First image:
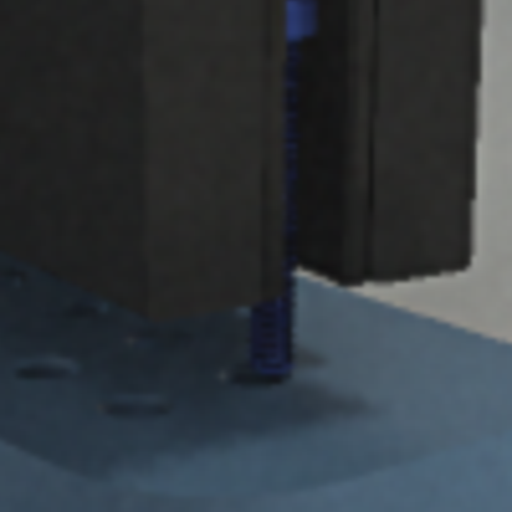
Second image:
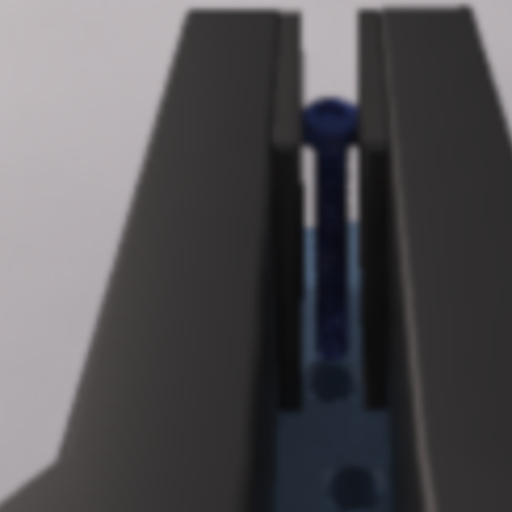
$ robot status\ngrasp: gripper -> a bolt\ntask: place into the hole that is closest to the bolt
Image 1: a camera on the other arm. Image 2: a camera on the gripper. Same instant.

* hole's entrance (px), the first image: (255, 374)
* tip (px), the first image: (271, 366)
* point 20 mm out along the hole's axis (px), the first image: (257, 53)
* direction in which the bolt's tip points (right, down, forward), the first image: [-0.02, 0.91, 0.41]
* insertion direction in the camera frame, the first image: [-0.02, 0.91, 0.41]
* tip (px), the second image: (332, 348)
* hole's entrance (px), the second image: (332, 378)
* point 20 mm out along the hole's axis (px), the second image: (330, 169)
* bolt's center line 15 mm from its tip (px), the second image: (331, 195)
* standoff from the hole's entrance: 1.1 mm
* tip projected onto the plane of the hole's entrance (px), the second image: (332, 358)
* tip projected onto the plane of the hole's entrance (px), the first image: (271, 383)

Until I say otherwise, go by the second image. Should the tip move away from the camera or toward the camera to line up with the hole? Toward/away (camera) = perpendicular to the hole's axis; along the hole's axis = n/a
toward

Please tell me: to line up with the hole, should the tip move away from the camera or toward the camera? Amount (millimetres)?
2.0 mm toward

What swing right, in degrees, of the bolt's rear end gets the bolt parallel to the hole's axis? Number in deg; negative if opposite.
0

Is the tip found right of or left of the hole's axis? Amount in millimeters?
0.1 mm right

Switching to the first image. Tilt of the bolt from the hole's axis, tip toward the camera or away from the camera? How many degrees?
0°

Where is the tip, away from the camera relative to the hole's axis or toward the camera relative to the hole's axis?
toward

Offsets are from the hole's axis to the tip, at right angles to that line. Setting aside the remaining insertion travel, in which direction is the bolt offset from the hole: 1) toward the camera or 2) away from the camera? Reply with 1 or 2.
1

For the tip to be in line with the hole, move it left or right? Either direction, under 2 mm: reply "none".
none
